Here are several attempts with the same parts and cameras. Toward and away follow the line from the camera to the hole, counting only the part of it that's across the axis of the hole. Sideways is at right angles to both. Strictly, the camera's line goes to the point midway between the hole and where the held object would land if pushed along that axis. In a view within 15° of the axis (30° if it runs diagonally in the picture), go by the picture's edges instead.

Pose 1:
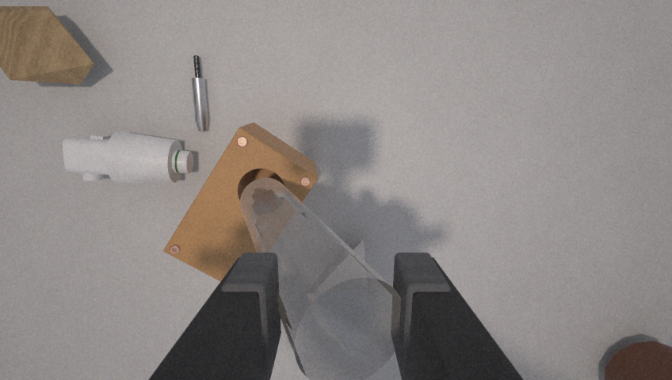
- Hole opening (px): (261, 191)
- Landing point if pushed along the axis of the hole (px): (268, 194)
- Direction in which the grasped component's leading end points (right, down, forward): [-0.36, -0.21, 0.91]

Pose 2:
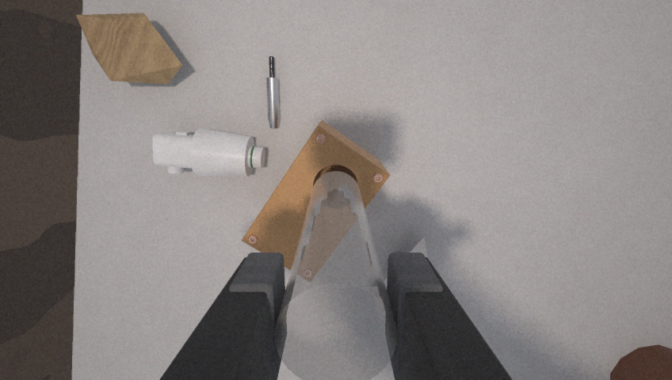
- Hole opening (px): (335, 187)
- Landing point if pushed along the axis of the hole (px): (336, 186)
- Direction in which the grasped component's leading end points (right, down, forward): [0.00, -0.25, 0.97]

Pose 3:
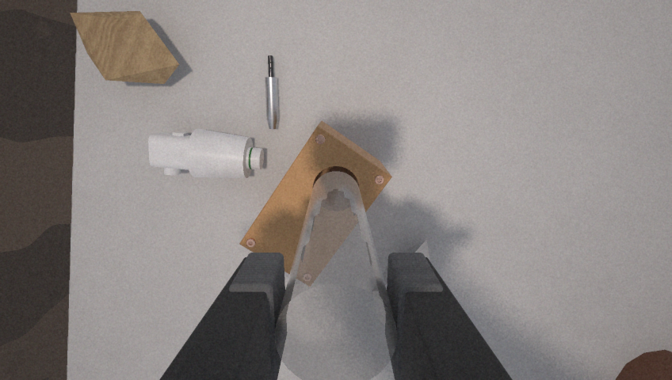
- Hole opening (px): (336, 189)
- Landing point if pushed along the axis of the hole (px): (336, 189)
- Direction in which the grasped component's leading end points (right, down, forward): [0.00, -0.25, 0.97]

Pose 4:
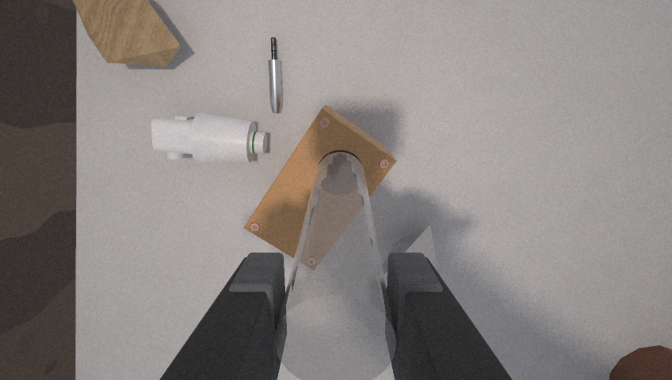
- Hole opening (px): (340, 173)
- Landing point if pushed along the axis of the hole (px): (340, 169)
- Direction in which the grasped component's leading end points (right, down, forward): [0.02, -0.36, 0.93]

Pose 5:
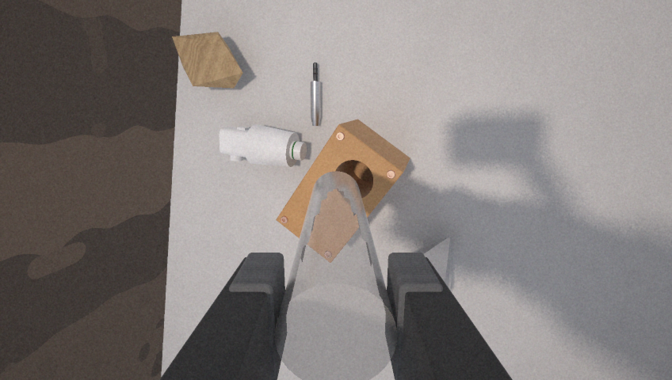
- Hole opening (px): (353, 180)
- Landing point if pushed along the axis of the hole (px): (353, 177)
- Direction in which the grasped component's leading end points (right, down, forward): [0.00, -0.25, 0.97]

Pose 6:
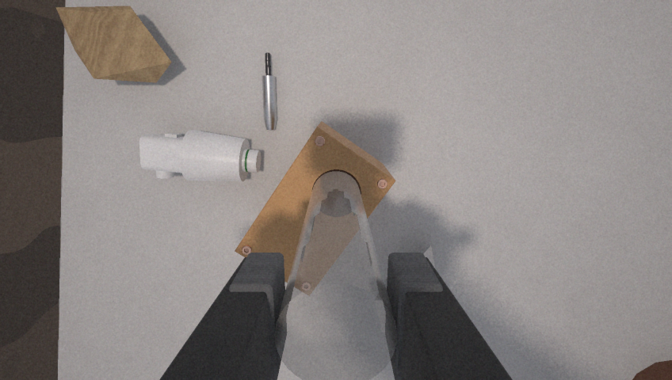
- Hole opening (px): (336, 193)
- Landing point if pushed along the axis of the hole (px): (336, 193)
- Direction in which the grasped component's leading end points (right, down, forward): [0.00, -0.25, 0.97]
